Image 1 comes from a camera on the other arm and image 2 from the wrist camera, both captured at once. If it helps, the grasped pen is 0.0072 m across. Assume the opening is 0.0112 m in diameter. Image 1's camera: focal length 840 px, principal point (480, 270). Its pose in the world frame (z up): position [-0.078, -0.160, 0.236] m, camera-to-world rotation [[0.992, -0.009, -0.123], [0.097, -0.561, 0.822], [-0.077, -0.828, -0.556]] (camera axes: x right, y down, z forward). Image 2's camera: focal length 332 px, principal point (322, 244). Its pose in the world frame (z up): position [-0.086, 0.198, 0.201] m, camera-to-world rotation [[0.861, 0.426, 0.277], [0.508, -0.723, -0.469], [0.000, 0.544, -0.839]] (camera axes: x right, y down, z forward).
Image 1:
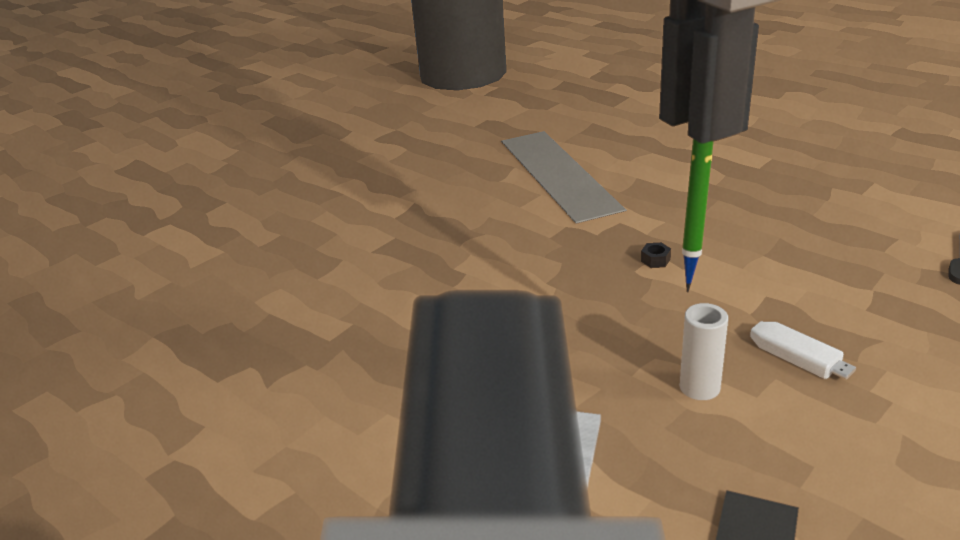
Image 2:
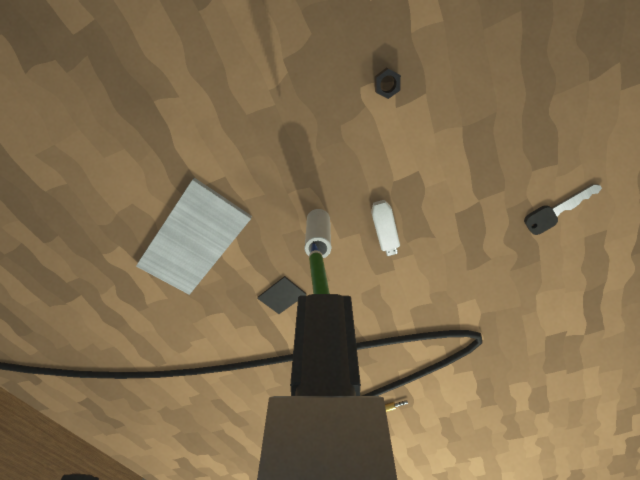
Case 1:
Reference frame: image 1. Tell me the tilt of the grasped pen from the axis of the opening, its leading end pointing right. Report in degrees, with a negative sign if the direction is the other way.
-1
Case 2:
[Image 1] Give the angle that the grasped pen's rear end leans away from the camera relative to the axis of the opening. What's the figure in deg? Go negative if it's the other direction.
7
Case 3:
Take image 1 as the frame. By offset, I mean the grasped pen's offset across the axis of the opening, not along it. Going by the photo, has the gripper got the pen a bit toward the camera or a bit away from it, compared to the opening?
A bit away from the camera, 5 mm.
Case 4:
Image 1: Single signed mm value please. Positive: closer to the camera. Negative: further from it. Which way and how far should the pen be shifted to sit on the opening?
5
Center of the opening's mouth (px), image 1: (706, 315)
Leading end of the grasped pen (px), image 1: (687, 291)
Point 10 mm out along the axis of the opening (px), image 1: (708, 293)
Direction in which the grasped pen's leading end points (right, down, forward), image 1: [0.02, 0.89, 0.46]
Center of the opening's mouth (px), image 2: (317, 248)
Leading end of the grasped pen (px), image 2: (313, 241)
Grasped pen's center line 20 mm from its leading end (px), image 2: (316, 259)
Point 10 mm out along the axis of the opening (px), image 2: (317, 258)
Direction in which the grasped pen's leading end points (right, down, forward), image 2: [-0.10, -0.47, 0.88]
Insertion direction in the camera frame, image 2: [0.00, -0.54, 0.84]
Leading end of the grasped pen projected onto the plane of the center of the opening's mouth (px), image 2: (313, 235)
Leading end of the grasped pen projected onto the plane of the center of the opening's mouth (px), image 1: (686, 305)
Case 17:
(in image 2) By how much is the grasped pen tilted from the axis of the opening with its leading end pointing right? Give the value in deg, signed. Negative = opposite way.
-5
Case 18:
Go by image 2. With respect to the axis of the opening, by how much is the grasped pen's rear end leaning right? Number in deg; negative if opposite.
5
